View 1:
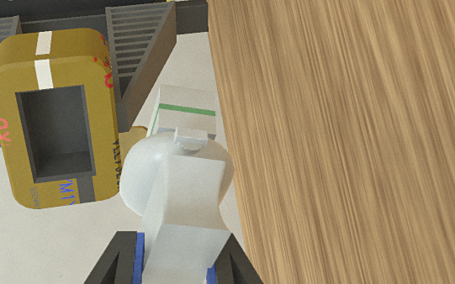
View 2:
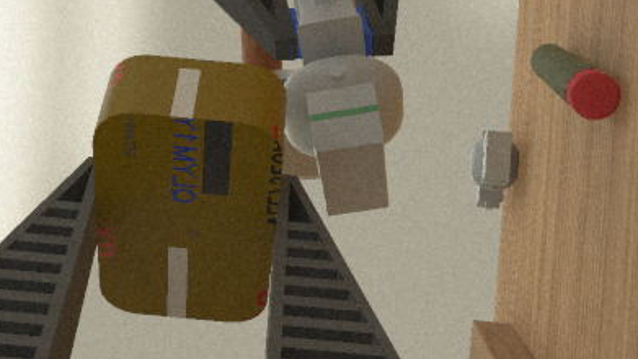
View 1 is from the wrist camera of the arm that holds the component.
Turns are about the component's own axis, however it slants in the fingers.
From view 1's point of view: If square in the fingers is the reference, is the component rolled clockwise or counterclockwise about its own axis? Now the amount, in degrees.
Clockwise, 11.4 deg
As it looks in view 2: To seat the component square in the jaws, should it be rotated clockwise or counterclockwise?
Clockwise
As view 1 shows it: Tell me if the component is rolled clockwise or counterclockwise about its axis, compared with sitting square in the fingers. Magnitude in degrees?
Clockwise, 11.4 deg
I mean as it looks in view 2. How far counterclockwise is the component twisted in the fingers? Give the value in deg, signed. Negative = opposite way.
11.4
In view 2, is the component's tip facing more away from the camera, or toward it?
Toward
